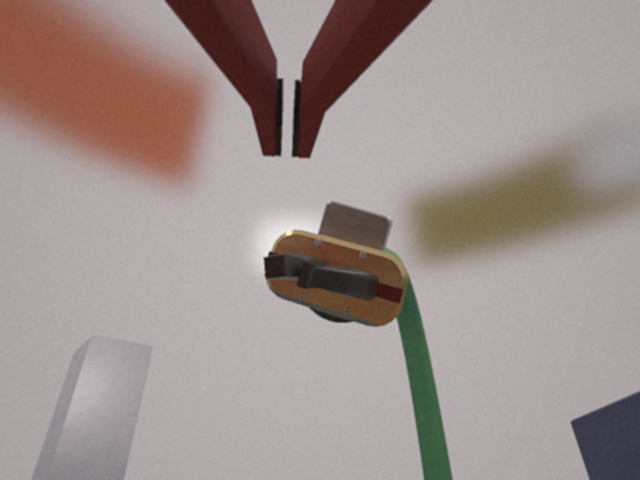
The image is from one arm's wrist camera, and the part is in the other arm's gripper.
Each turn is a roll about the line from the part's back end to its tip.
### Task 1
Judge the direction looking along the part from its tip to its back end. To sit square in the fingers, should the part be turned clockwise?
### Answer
yes

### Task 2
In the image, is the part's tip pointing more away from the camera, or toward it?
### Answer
toward
